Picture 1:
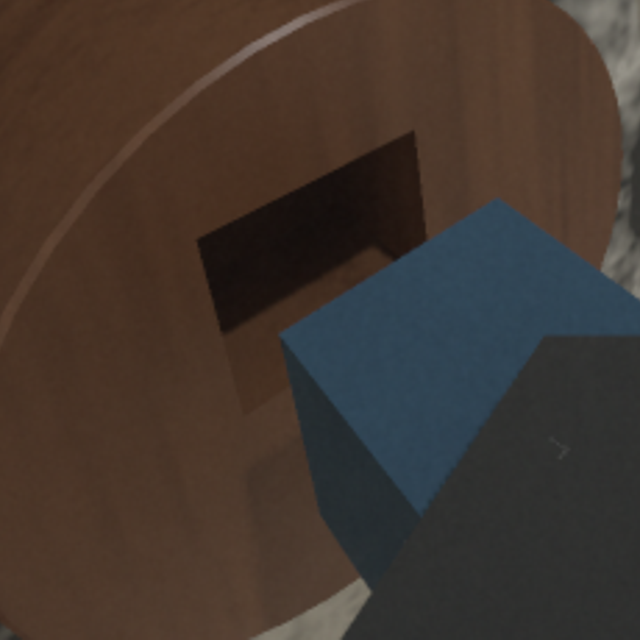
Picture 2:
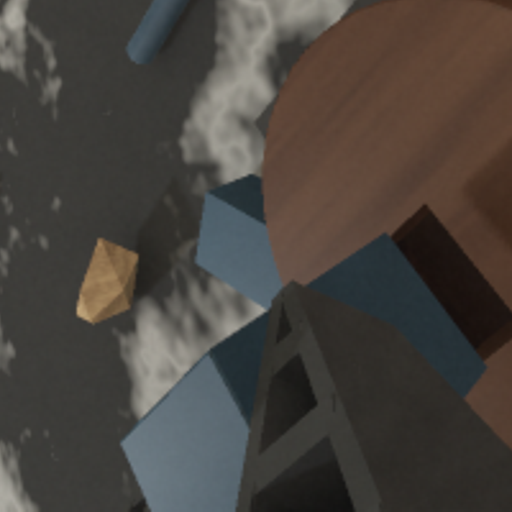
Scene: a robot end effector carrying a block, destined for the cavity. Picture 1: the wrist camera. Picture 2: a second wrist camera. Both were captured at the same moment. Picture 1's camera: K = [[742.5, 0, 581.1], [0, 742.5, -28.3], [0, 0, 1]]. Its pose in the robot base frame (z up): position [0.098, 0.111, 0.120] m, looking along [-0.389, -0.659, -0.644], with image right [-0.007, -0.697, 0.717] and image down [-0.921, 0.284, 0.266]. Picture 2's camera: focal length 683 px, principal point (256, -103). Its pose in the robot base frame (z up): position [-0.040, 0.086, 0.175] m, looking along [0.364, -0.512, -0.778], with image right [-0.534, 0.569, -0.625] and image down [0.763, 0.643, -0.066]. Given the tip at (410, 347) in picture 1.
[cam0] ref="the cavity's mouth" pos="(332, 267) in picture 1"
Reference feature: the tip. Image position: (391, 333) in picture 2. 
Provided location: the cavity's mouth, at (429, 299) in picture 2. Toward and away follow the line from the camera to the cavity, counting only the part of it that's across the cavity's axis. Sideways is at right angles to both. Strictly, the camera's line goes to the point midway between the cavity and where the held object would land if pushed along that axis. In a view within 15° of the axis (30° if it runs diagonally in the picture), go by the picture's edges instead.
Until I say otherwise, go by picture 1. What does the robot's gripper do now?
It's lined up and straight, so slide it straight in.
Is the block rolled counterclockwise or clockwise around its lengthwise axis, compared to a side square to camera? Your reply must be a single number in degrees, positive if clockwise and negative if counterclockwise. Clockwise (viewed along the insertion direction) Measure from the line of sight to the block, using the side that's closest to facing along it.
+23
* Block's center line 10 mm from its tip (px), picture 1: (478, 418)
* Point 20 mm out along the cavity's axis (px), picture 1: (448, 388)
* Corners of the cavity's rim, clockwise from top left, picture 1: (195, 239), (414, 129), (432, 288), (243, 417)
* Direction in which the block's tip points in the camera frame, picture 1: [-0.72, -0.27, 0.65]
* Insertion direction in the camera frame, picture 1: [-0.72, -0.27, 0.64]
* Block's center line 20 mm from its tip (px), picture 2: (321, 398)
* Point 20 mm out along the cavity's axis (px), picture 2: (372, 352)
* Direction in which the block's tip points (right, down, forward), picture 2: [0.62, 0.06, 0.78]
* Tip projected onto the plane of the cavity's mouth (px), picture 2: (429, 298)
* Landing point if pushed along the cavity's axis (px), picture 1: (334, 267)
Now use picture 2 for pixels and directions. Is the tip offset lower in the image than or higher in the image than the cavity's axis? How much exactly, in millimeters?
0.2 mm higher
